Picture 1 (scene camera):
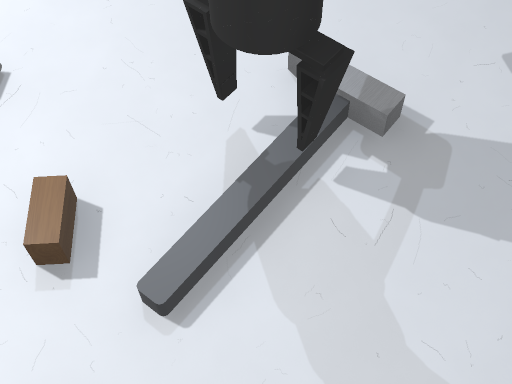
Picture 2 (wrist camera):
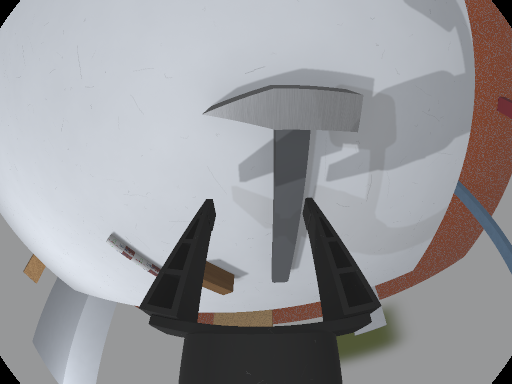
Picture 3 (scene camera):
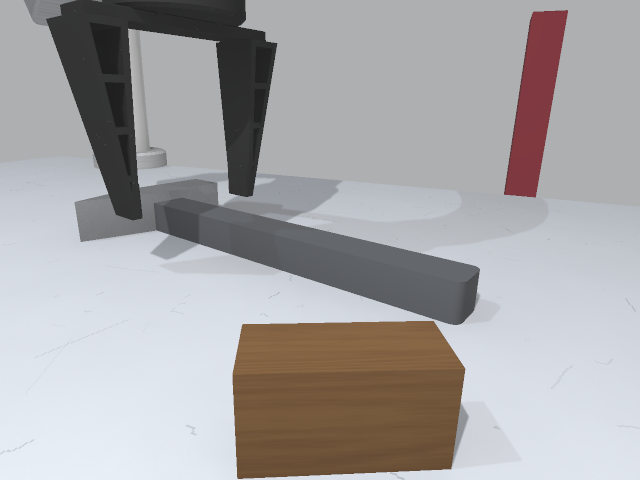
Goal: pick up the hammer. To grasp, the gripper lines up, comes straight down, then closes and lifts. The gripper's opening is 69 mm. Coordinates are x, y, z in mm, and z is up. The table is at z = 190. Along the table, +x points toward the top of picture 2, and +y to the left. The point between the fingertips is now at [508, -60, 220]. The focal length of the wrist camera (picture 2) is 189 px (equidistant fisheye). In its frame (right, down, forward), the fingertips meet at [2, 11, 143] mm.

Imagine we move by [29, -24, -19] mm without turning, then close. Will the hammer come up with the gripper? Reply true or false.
true

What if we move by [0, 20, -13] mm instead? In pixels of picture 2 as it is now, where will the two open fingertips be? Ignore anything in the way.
[194, 196] and [276, 196]
